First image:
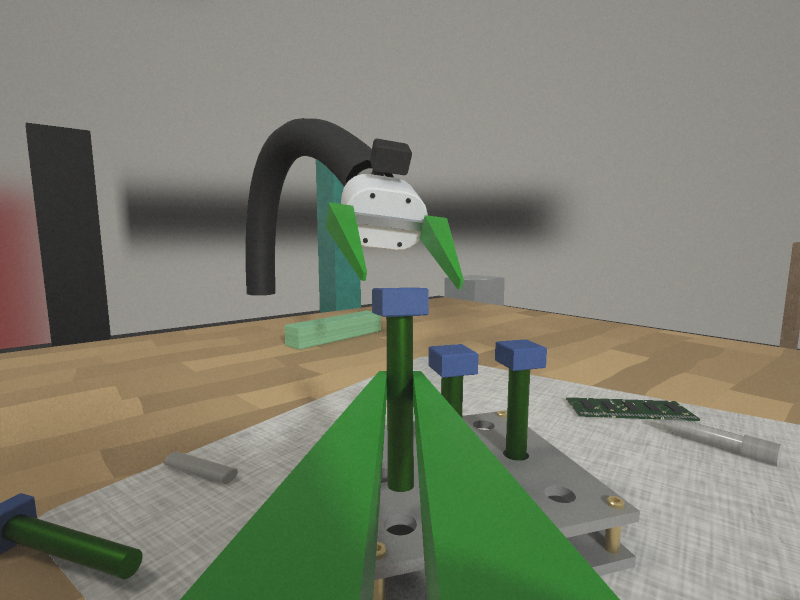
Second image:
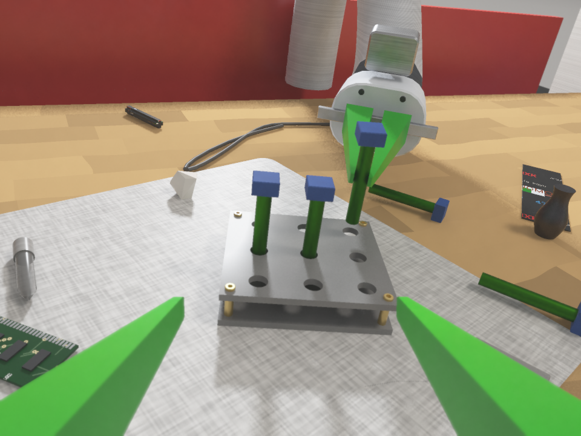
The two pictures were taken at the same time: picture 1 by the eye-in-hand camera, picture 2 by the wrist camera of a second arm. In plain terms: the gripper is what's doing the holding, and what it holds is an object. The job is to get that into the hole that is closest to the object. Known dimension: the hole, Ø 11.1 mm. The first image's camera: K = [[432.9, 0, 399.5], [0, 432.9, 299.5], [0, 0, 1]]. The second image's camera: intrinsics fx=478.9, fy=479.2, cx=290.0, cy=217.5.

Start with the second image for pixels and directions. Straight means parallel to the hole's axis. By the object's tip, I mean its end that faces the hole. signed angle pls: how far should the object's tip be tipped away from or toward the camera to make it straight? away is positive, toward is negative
-6°

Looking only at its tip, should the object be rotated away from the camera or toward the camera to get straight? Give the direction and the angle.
Toward the camera, 6°

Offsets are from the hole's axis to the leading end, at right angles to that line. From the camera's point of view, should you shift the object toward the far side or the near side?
The far side

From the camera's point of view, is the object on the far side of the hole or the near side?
The near side
